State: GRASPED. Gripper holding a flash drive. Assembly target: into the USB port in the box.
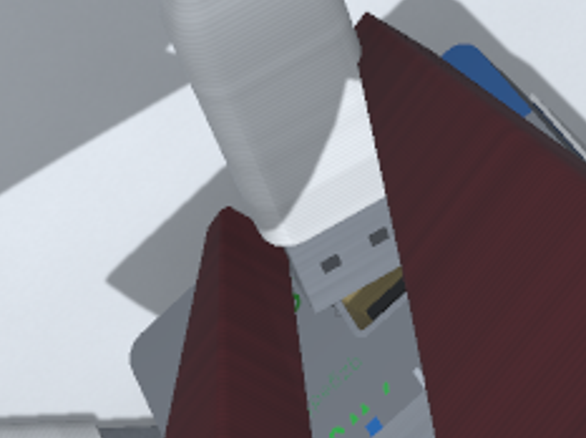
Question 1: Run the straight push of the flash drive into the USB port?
No. Tilt the flash drive's tail end 20 degrees down in the image and 5 degrees away from the camera, pivoting on its tip. Shift the flash drive 1.5 mm up in the image and 4.1 mm away from the camera. Then push it straight in.
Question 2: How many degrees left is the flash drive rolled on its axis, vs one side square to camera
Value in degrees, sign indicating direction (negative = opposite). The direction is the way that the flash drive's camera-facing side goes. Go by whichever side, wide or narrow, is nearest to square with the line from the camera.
-9
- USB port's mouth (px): [393, 276]
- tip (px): [358, 269]
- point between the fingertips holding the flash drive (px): [317, 135]
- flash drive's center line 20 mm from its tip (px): [305, 139]
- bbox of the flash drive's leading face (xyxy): [296, 225, 422, 315]
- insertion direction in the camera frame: [0.59, 0.53, 0.62]
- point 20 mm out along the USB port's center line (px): [289, 201]
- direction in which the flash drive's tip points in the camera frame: [0.30, 0.75, 0.59]
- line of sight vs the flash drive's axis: 38 degrees
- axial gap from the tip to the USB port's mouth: 10.5 mm
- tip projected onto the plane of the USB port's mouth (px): [411, 307]
